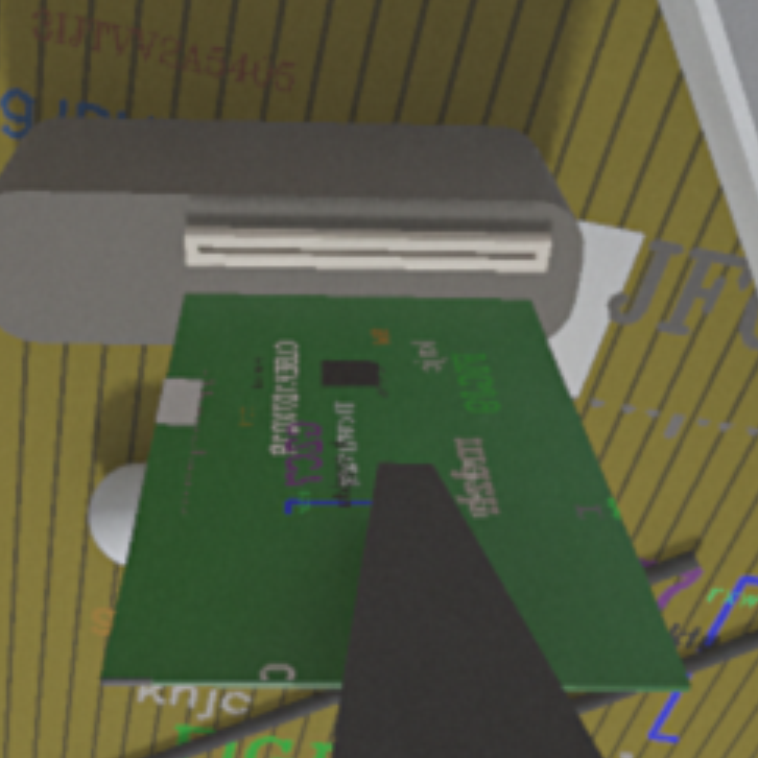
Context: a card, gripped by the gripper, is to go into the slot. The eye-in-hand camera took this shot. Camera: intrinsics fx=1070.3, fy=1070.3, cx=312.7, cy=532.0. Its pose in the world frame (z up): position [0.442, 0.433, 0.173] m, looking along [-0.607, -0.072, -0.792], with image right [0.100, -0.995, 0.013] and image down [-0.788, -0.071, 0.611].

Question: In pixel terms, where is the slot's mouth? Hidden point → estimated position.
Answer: [368, 253]

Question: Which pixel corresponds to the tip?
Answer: [358, 297]

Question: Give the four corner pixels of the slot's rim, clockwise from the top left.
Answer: [204, 246], [531, 252], [530, 259], [204, 254]

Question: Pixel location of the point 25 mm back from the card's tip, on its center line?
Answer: [365, 373]

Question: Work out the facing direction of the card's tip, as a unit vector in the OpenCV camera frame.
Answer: [-0.01, -0.59, 0.81]

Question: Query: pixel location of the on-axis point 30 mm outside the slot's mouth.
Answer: [380, 341]

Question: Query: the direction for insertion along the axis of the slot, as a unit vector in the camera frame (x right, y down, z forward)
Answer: [-0.01, -0.61, 0.79]

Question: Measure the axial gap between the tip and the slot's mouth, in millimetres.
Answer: 8

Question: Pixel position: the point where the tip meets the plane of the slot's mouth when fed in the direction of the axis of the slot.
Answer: [355, 275]

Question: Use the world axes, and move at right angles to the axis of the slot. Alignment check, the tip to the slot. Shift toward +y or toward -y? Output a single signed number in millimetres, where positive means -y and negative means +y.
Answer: 2

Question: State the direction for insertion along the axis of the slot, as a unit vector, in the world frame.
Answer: [0.00, 0.00, -1.00]

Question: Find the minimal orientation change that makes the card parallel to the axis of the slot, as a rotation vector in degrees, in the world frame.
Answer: [1, -2, 0]

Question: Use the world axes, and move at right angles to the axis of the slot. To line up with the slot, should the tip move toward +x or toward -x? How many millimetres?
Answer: 4 mm +x

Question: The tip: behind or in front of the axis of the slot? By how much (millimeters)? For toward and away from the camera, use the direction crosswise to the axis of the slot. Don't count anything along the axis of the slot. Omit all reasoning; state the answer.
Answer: 3 mm behind

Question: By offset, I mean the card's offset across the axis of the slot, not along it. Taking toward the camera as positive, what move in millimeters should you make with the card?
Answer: 3 mm

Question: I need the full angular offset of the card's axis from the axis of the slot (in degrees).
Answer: 1.6

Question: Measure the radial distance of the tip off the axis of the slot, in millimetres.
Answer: 4
